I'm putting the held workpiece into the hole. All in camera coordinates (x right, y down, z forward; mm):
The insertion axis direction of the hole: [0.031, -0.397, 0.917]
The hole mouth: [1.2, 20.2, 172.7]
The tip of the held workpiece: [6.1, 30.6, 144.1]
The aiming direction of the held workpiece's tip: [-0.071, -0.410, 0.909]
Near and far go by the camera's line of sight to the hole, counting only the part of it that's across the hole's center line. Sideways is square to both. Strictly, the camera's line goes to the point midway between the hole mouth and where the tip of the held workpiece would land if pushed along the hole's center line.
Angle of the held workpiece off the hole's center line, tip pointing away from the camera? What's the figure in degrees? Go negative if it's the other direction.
-1

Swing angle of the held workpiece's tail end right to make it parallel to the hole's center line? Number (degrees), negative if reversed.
-6

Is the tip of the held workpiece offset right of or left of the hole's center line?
right

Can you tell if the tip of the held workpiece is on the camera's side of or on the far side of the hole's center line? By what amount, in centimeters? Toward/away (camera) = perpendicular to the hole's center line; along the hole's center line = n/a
camera's side, 0.2 cm
